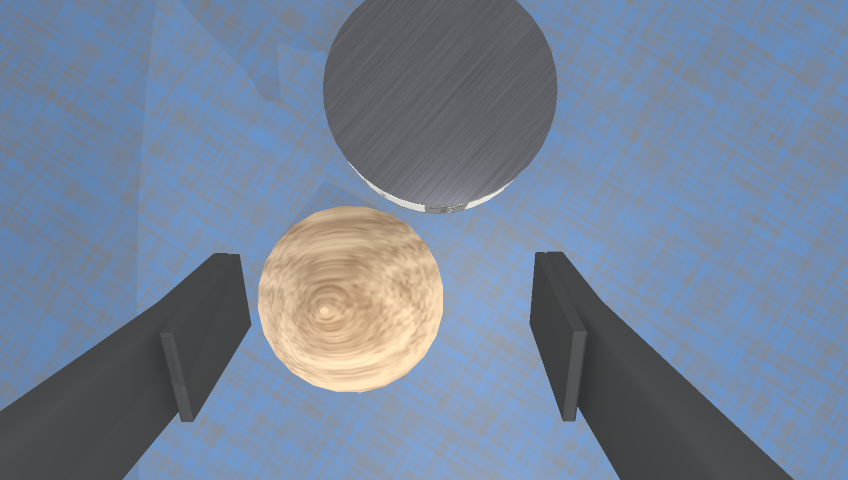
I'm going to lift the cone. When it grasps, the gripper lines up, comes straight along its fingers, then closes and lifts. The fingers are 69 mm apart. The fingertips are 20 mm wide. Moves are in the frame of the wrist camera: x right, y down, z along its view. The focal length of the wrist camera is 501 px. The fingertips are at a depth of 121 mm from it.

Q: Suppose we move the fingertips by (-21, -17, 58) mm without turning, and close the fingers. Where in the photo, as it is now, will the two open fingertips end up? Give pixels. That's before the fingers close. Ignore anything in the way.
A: (246, 226) and (438, 225)

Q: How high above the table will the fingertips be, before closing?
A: 36 mm

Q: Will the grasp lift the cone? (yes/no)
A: no
